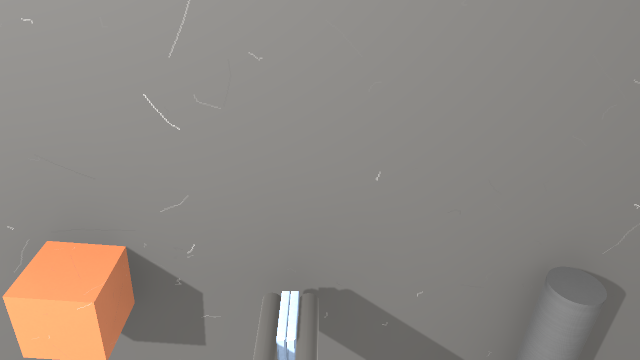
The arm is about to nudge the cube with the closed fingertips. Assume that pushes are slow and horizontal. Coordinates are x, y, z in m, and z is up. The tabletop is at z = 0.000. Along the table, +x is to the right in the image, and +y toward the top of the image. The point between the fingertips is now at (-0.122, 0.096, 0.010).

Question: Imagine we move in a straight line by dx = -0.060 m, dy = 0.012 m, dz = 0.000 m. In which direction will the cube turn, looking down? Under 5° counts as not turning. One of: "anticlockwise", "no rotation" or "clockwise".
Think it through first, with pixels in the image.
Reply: The push goes from (291, 309) to (83, 276).
In the image, it goes mostly left.
The center of mass is at (76, 300). Projected to the push's height, it's at (78, 296).
The push's line passes above the center of mass.
Pushing left, above the center of mass, turns it counterclockwise.
Answer: anticlockwise

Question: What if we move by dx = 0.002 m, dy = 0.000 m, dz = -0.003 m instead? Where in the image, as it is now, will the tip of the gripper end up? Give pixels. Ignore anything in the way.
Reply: (298, 302)

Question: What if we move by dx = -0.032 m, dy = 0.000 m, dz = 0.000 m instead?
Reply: (184, 308)
